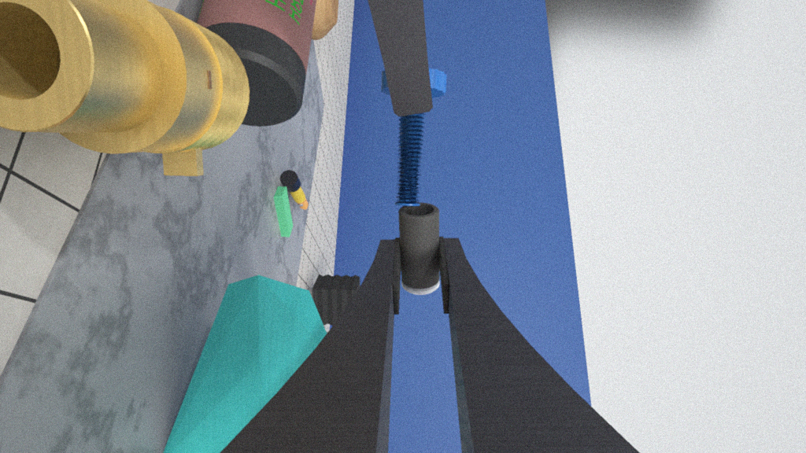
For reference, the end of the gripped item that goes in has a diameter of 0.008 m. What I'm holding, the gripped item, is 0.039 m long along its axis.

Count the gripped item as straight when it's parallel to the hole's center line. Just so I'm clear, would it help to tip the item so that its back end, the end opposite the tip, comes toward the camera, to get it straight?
Yes

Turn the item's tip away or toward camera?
away

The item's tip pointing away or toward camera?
toward

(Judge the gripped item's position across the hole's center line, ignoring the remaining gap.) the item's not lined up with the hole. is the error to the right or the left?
to the left

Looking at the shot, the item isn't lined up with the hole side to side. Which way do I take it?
Right

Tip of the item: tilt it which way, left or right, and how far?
4.7° to the right

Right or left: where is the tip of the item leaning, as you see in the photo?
left
